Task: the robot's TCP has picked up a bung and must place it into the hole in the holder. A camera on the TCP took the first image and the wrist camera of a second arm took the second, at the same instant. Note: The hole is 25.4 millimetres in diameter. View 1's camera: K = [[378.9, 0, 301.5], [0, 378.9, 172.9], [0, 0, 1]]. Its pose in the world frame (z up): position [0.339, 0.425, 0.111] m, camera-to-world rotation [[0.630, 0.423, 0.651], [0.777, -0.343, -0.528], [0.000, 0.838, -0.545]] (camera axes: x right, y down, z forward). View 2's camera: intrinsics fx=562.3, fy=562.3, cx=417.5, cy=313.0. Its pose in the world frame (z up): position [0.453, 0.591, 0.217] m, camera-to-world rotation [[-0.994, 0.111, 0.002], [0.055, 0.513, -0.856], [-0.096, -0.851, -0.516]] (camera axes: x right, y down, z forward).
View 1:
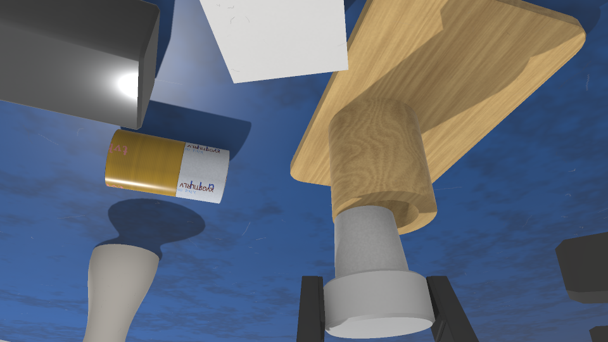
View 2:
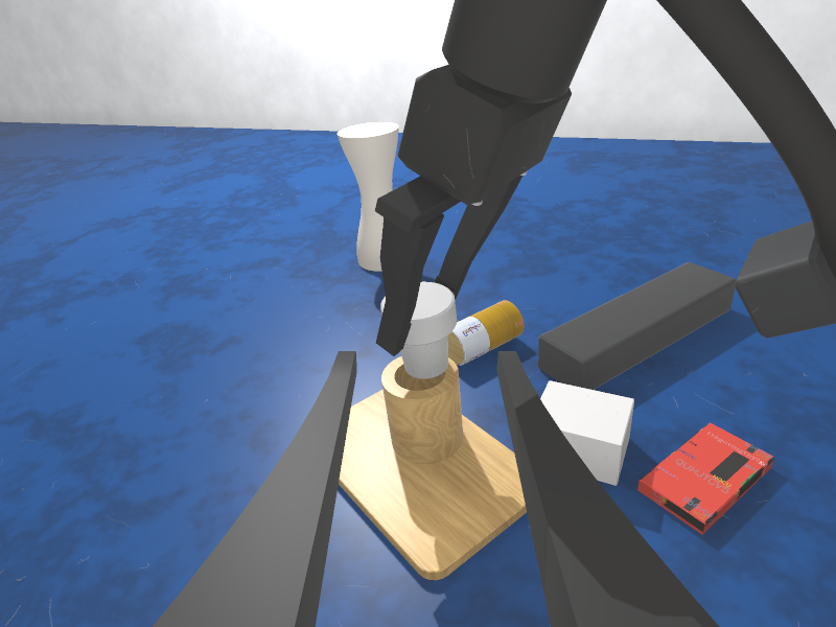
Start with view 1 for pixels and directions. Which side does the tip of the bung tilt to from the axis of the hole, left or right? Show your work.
Tip at (363, 219)
30 mm back along its center line: (375, 301)
If it were straight, that would be at (371, 301)
The difference has a component of 3.8 px right
At about 3.07 px/mm, that's 3.8 / 3.07 = 1.2 mm
Its rear end leans asin(1.2 / 30) = 2° that way, so its tip points left
Final answer: Left
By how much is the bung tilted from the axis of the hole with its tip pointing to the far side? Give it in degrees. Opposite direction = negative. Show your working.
Tip at (363, 219)
30 mm back along its center line: (375, 301)
If it were straight, that would be at (371, 301)
The difference has a component of 0.2 px to the far side
At about 0.79 px/mm, that's 0.2 / 0.79 = 0.3 mm
Its rear end leans asin(0.3 / 30) = 1° that way, so its tip points to the near side
Final answer: -1
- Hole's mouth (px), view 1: (383, 216)
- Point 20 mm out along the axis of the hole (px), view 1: (390, 269)
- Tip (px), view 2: (426, 364)
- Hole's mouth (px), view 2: (419, 374)
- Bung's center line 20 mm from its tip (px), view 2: (421, 332)
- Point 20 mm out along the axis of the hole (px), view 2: (415, 340)
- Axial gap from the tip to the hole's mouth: 0.6 mm
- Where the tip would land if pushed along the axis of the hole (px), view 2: (426, 365)
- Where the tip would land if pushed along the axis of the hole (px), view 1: (363, 217)
